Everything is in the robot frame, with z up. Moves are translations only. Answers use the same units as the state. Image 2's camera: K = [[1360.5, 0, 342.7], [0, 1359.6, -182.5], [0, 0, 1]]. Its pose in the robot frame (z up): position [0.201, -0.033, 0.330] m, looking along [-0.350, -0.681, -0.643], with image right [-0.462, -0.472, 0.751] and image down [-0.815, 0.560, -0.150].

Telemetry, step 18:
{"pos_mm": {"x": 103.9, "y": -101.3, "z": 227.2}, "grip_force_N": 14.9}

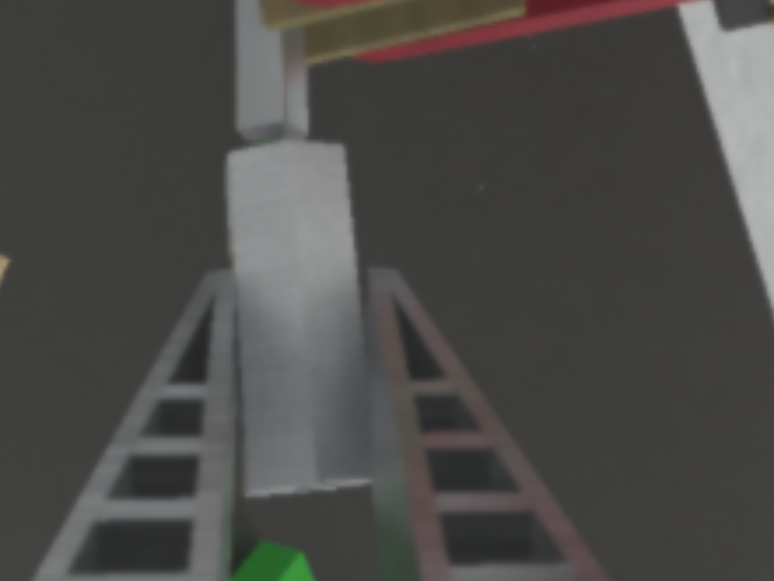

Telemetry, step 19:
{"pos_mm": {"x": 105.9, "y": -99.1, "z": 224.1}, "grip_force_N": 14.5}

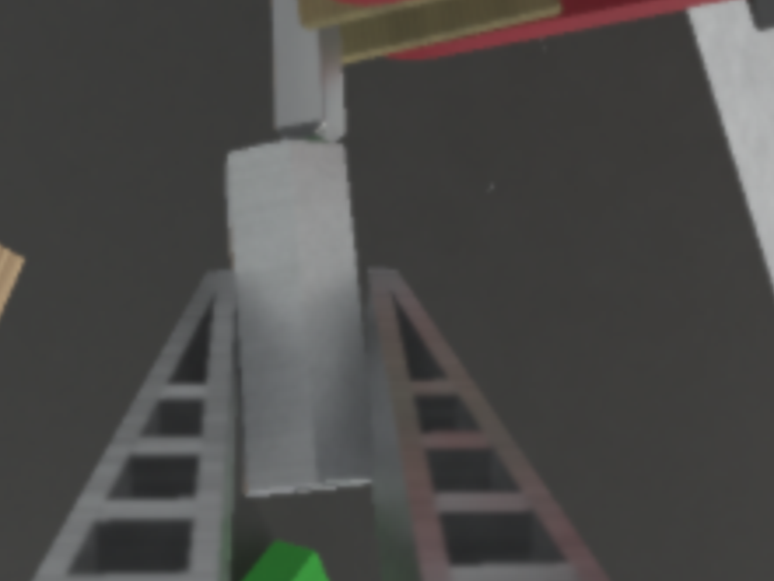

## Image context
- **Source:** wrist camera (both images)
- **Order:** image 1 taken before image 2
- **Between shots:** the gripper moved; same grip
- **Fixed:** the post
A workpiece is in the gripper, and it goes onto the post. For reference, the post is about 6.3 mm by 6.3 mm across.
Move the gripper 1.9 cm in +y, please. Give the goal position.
{"x": 105.9, "y": -80.1, "z": 224.1}

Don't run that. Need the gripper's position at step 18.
{"x": 103.9, "y": -101.3, "z": 227.2}
